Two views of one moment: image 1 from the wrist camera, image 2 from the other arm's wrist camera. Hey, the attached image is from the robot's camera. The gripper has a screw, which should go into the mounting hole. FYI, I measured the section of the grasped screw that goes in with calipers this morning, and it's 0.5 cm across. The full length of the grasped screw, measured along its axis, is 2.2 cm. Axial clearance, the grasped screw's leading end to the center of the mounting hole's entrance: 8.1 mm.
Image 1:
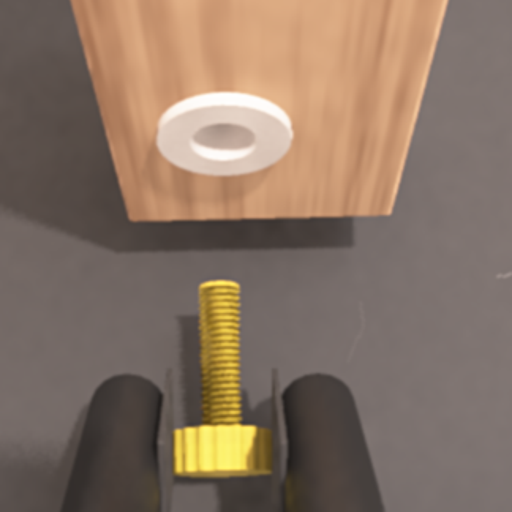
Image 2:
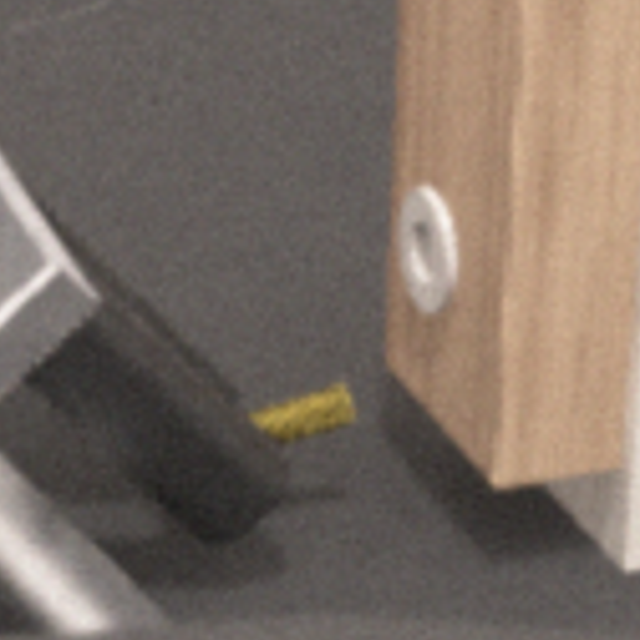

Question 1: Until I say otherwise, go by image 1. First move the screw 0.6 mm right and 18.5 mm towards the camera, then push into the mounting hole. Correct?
Not yet. Swing the screw's rear end 9° towards the camera, pivoting on its leading end. Then make that move, and guide it straight in.
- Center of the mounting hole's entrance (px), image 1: [223, 141]
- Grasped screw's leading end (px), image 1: [218, 286]
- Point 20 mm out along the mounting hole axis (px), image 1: [224, 324]
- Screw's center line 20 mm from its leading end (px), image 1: [221, 453]
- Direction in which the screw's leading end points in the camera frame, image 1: [-0.02, -1.00, 0.07]
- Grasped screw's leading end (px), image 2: [345, 405]
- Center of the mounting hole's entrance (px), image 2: [422, 251]
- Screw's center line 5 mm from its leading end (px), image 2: [304, 417]
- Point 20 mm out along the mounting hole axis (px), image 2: [252, 275]
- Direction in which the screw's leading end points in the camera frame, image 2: [0.93, -0.28, 0.25]
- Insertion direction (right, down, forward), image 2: [0.94, -0.14, 0.31]
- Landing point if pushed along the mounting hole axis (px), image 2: [412, 394]
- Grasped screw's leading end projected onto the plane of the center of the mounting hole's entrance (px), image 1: [218, 223]
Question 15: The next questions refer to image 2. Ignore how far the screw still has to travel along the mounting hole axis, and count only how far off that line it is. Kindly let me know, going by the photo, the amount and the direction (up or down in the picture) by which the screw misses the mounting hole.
Down, 15.8 mm
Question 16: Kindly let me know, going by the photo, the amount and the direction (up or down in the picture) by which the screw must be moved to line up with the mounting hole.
Up, 15.8 mm
